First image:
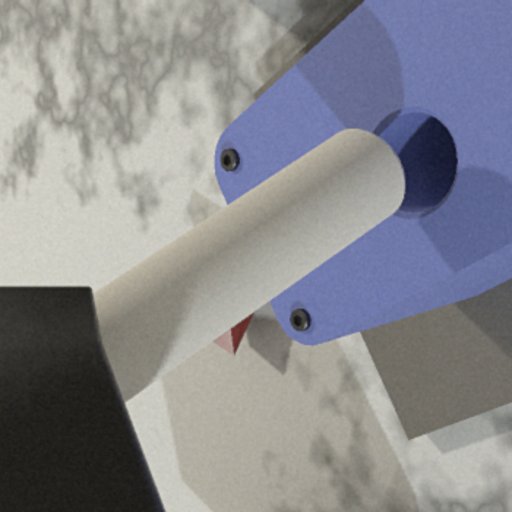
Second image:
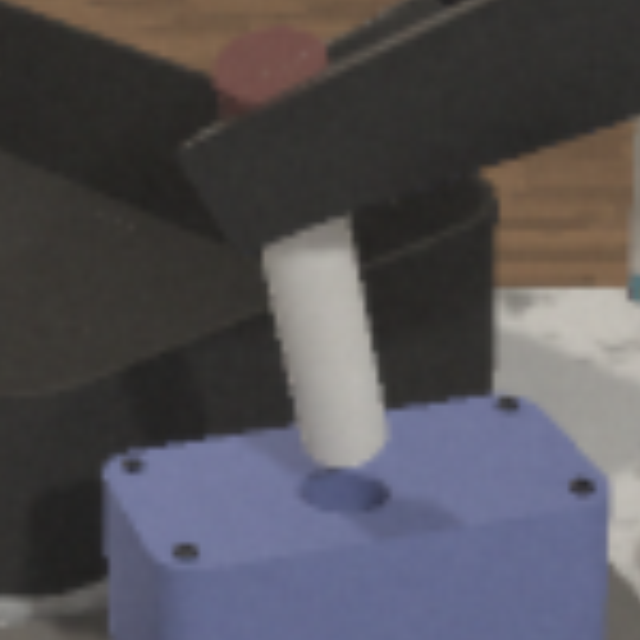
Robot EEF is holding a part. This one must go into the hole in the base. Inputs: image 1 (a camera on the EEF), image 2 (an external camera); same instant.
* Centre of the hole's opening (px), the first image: (409,163)
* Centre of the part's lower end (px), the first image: (368,171)
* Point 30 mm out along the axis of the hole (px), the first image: (270,190)
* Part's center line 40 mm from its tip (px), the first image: (167,307)
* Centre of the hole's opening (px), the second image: (345,489)
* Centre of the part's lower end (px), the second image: (345,440)
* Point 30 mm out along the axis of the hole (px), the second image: (345,331)
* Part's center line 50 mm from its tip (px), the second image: (302,224)
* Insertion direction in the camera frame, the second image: [0.06, 0.90, 0.42]
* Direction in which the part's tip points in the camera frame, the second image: [0.23, 0.71, 0.67]
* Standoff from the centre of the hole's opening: 9.5 mm
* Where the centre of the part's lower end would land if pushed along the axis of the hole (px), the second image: (345,489)
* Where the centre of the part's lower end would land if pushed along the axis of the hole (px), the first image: (409,163)
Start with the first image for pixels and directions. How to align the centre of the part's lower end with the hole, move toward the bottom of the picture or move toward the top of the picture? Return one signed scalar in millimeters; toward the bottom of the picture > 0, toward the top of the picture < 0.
+0.1
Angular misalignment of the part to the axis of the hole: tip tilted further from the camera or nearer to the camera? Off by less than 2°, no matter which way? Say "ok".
Nearer
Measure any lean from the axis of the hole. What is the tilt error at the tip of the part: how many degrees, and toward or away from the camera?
8° toward the camera
